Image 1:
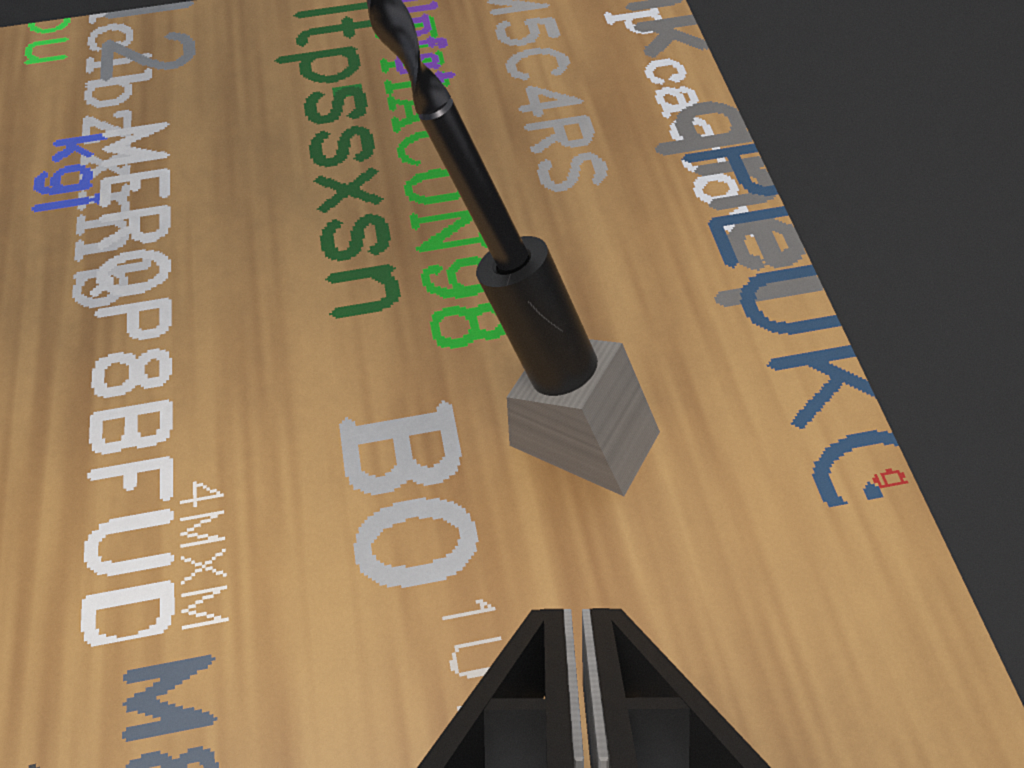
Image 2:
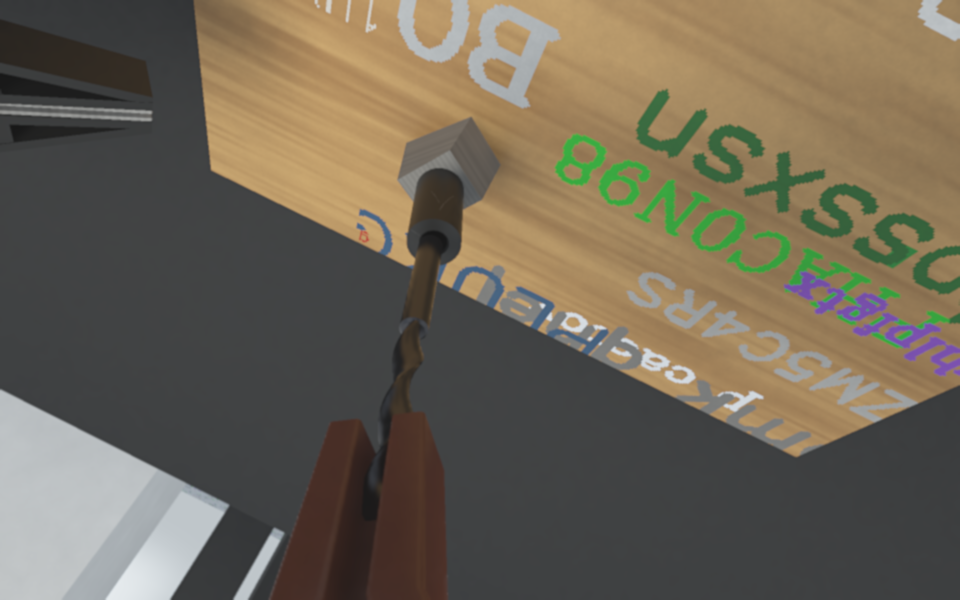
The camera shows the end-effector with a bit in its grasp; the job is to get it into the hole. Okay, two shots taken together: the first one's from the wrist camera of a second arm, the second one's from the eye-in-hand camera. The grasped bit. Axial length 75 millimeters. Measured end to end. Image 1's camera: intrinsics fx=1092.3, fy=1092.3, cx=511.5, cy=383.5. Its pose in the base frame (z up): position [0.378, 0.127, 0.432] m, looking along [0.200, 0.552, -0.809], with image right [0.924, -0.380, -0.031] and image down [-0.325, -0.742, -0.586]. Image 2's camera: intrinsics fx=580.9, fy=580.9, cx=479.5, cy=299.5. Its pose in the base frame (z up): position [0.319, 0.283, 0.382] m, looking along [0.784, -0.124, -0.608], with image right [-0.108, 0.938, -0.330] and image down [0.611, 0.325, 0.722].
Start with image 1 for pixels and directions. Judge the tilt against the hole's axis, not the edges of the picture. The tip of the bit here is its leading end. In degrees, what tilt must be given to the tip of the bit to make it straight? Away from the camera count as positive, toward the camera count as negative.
-2.4°
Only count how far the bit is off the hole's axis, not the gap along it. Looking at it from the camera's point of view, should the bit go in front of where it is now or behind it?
behind
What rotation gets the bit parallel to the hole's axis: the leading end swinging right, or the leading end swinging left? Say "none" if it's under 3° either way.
none
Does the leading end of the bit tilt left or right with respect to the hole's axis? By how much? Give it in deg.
right, 1.1°
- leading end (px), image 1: [513, 260]
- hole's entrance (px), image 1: [511, 260]
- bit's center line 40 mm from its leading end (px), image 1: [416, 71]
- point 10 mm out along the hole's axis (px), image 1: [490, 217]
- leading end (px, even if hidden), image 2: [430, 244]
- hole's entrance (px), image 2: [433, 243]
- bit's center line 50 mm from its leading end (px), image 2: [401, 389]
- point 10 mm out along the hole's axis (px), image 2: [431, 266]
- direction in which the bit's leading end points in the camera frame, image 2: [0.04, -0.59, 0.80]
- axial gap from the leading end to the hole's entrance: 0.3 mm
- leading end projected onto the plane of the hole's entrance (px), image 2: [431, 243]
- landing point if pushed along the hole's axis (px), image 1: [514, 262]
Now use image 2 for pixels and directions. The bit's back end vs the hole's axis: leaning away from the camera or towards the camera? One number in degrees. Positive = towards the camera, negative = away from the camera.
+1.3
